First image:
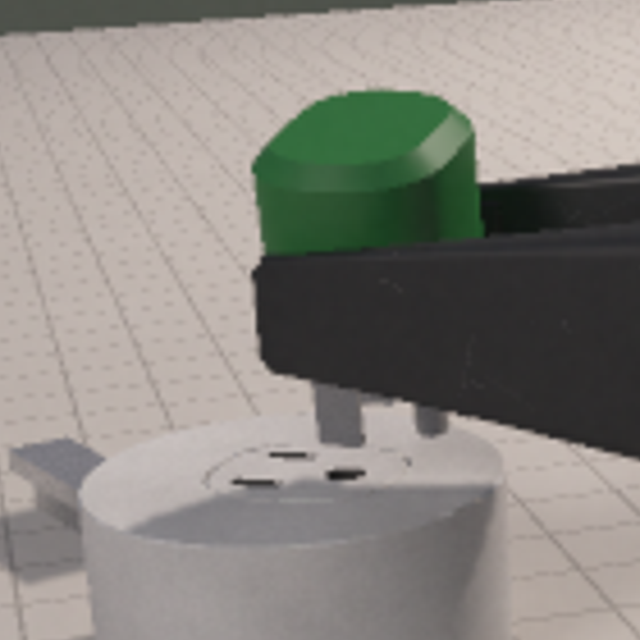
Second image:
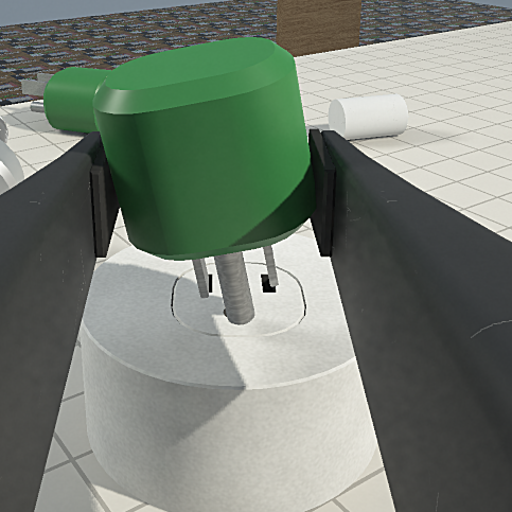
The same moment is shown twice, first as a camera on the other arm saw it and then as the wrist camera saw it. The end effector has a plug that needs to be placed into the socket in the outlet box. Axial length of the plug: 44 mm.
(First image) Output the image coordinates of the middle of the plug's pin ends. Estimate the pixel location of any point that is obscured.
(393, 427)
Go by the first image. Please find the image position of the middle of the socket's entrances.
(307, 471)
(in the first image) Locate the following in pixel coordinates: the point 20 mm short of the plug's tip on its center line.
(379, 297)
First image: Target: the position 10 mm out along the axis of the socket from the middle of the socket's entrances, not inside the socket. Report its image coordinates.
(302, 404)
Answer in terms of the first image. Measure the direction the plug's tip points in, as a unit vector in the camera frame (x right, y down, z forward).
[0.06, 0.85, 0.52]
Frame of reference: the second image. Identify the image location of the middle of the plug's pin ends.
(240, 299)
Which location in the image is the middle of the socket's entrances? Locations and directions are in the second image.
(237, 296)
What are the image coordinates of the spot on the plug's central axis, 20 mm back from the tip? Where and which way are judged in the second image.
(219, 199)
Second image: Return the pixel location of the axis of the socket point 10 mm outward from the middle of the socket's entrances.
(238, 250)
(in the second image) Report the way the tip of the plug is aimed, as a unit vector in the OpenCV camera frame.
[0.20, 0.91, 0.36]
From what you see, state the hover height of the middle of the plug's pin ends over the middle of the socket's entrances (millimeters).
7.4 mm
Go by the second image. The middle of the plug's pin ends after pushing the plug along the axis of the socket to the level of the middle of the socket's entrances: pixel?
(240, 335)
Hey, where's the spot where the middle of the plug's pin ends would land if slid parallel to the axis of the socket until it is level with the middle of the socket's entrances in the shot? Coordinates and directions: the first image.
(396, 477)
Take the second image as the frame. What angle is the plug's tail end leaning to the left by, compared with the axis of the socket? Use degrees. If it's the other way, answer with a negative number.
11
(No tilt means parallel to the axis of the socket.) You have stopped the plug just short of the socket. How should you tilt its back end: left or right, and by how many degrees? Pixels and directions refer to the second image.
Right, 11°
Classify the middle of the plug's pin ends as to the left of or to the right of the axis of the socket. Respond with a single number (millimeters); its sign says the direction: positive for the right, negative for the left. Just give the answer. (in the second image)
0.5
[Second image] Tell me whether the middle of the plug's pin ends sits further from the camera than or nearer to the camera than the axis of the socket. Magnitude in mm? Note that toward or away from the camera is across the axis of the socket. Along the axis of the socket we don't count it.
nearer, 13.6 mm
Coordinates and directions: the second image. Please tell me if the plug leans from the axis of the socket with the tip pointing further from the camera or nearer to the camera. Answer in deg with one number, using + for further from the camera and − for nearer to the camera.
3
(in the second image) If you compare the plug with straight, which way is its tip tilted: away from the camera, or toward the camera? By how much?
Away from the camera, 3 degrees
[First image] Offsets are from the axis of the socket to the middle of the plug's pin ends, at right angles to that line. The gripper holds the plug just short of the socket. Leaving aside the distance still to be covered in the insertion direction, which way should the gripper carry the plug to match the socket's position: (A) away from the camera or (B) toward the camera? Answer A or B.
A
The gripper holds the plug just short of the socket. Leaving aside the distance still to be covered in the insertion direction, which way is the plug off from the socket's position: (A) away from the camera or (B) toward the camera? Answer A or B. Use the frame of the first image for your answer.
B
